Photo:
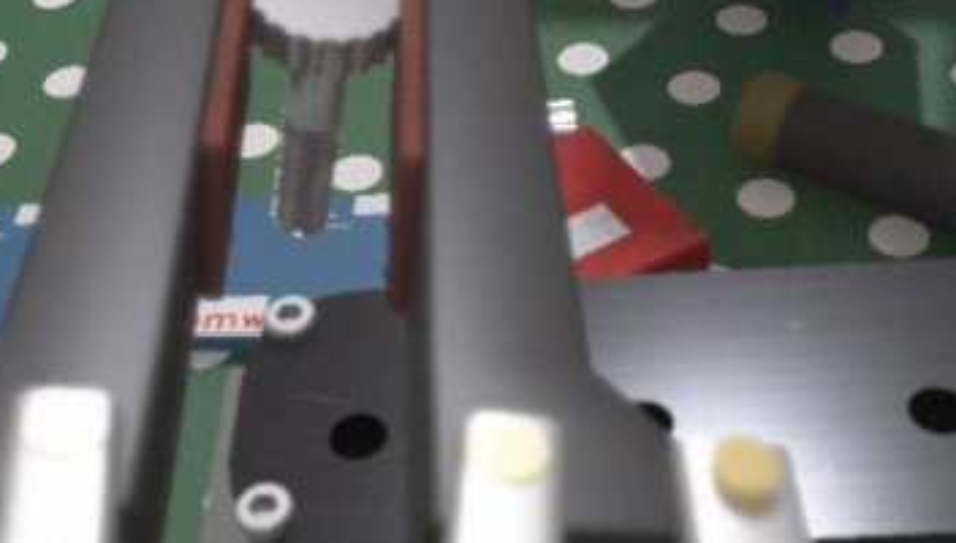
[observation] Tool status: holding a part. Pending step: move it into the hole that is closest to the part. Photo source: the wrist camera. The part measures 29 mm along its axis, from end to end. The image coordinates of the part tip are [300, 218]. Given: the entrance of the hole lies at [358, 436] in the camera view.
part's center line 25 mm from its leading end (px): [322, 27]
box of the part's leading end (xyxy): [272, 198, 327, 237]
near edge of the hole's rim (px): [363, 459]
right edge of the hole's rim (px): [387, 429]
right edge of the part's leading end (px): [327, 216]
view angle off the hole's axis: 41°
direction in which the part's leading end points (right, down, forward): [-0.13, 0.79, 0.60]
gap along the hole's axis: 38.1 mm
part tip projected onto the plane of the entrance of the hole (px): [350, 457]

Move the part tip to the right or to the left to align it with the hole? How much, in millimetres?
right, 1.4 mm

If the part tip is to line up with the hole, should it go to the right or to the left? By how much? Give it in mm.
right, 1.4 mm

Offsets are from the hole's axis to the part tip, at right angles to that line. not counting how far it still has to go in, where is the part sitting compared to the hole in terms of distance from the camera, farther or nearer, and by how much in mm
nearer, 2.8 mm

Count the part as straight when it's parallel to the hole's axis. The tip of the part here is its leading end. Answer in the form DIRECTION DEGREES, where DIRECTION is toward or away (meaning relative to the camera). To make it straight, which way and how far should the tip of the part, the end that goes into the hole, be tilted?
toward 3

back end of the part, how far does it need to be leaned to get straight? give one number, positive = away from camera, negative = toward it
+3°

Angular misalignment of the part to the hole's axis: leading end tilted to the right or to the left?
left

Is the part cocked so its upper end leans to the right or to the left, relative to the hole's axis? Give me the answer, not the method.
right
